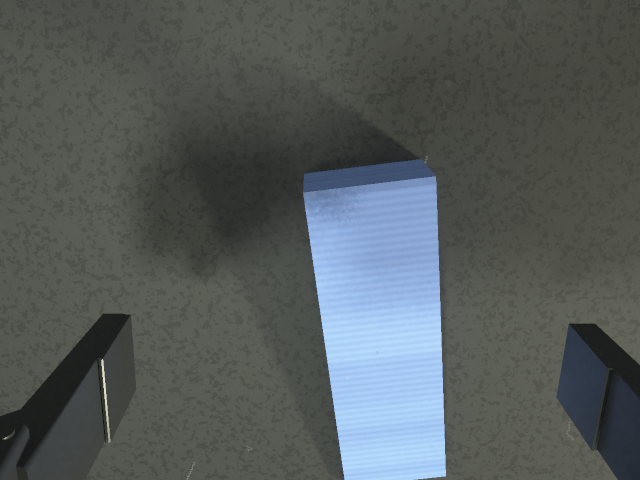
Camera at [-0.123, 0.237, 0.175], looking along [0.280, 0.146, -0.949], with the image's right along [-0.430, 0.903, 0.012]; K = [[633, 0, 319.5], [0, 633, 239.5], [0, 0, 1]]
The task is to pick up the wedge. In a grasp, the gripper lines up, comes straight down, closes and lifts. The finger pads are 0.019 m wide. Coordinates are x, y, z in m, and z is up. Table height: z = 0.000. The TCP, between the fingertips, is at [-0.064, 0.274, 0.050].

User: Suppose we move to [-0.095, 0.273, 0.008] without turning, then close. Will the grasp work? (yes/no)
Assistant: yes
